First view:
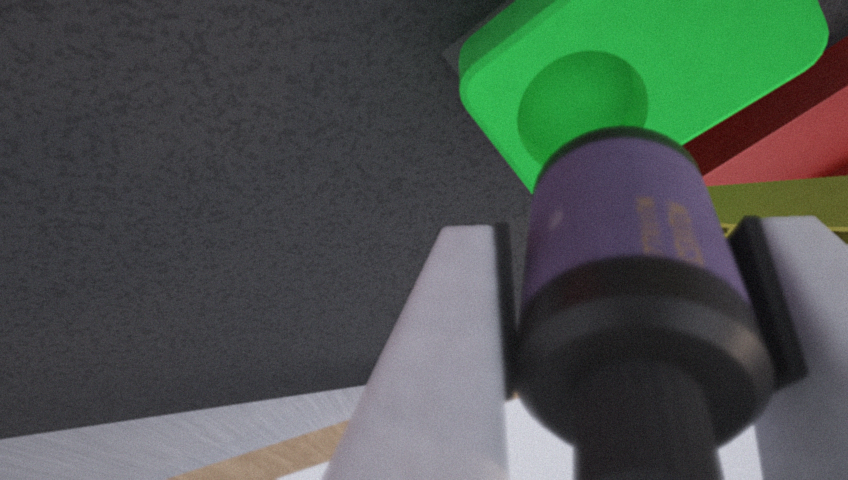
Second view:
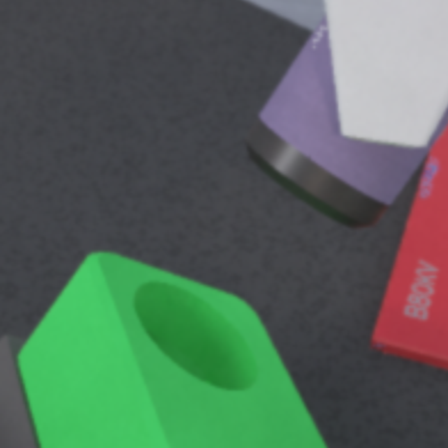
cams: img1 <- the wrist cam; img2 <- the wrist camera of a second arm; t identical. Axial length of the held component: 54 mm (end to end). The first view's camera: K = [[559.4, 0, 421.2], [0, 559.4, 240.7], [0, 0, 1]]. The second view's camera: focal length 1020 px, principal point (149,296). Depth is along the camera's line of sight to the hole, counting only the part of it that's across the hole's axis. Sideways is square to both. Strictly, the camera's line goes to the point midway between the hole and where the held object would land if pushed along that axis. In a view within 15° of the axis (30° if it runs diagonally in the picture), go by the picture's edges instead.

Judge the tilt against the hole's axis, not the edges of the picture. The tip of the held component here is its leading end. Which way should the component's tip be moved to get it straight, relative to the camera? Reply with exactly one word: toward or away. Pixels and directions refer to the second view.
away
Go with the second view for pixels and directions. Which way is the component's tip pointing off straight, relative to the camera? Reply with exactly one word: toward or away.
toward
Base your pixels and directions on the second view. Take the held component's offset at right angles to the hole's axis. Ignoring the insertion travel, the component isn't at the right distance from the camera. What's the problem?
It's too far from the camera.
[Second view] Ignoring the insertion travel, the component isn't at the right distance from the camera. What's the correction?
Bring it closer to the camera.
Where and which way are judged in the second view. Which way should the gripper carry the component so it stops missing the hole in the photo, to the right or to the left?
It should carry it to the right.
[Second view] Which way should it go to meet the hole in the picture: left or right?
Right
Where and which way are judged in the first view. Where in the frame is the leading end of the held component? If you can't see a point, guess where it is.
(613,194)
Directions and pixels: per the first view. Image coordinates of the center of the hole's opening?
(581,116)
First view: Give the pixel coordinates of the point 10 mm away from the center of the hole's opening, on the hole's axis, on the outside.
(591,134)
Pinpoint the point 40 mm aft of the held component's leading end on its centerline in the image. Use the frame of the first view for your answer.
(635,388)
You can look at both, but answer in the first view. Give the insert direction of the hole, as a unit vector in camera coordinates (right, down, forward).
[0.05, -0.54, 0.84]
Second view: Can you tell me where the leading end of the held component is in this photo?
(303,190)
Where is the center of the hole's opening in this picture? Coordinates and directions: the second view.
(196,334)
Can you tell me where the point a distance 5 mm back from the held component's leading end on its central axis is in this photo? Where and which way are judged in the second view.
(320,165)
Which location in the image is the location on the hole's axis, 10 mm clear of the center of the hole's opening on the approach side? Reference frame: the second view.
(229,294)
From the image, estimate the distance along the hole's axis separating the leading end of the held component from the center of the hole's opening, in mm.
32.7 mm
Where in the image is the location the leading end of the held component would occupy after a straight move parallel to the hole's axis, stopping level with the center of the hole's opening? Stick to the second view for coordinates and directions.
(191,328)
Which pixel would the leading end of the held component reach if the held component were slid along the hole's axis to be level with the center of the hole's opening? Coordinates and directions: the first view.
(577,122)
